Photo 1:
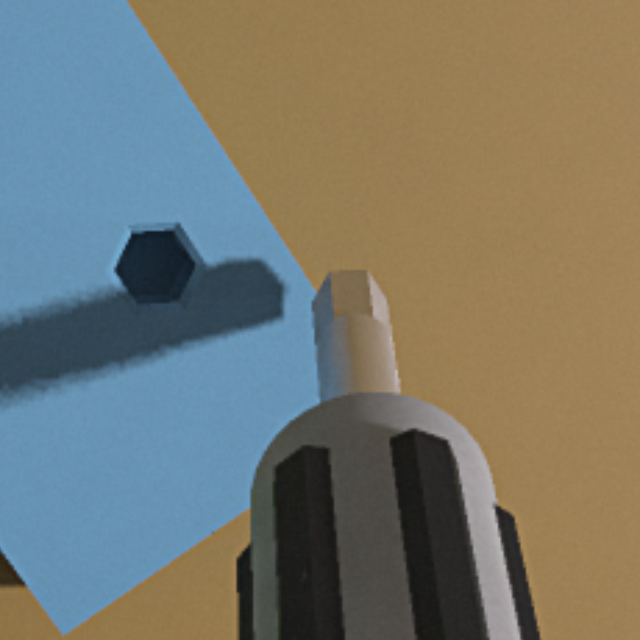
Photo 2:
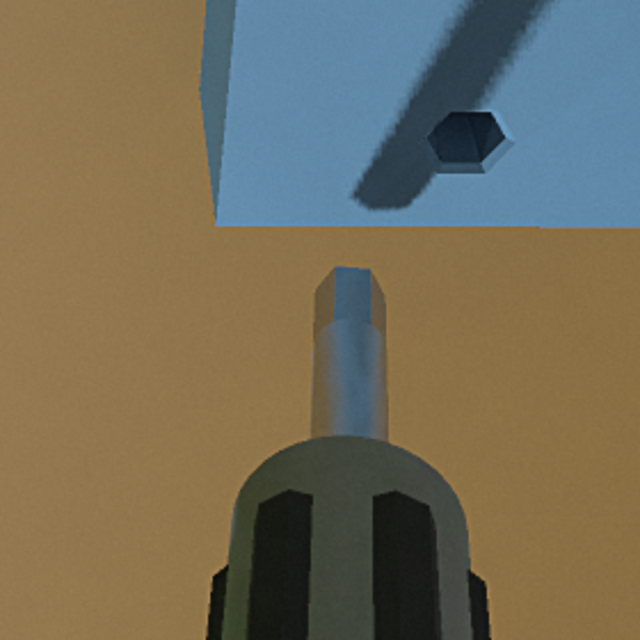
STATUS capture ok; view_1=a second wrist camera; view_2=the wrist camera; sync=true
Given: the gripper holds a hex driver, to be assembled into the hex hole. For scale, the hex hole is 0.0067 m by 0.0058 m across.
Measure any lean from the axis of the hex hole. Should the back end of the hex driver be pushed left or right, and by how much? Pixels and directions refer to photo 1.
Right, 8°
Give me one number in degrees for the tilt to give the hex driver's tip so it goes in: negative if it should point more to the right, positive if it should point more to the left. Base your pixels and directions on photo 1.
+8°
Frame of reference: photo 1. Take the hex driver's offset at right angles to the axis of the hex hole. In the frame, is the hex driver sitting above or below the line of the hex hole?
Below
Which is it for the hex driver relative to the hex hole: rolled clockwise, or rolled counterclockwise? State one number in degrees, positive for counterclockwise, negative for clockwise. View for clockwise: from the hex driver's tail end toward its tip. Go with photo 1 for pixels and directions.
0
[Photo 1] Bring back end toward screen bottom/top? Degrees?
Toward screen top, 16°
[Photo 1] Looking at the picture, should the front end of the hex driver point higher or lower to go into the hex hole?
lower
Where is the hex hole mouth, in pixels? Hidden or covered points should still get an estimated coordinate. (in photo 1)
(156, 268)
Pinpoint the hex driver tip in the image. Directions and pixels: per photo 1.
(349, 299)
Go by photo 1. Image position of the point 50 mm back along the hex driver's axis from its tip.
(384, 608)
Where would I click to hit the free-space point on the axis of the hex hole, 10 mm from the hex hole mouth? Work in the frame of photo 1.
(171, 280)
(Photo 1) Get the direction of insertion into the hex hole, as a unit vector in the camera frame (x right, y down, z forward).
[-0.21, -0.26, 0.94]
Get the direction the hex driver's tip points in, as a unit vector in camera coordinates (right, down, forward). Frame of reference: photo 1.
[-0.06, -0.52, 0.85]
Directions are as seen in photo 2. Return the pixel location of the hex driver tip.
(350, 291)
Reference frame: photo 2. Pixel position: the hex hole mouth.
(467, 142)
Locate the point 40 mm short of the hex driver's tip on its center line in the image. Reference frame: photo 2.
(347, 570)
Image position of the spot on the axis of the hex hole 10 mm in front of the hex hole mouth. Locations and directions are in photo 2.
(488, 222)
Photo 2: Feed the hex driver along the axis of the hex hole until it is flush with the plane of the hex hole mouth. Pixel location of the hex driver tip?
(339, 236)
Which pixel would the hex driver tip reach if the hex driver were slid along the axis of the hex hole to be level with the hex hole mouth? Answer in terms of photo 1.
(333, 290)
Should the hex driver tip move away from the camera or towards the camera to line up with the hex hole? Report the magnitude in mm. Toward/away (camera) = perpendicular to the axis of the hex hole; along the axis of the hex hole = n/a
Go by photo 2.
towards, 8 mm
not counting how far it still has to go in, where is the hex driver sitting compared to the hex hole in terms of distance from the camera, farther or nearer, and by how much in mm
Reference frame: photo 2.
farther, 8 mm
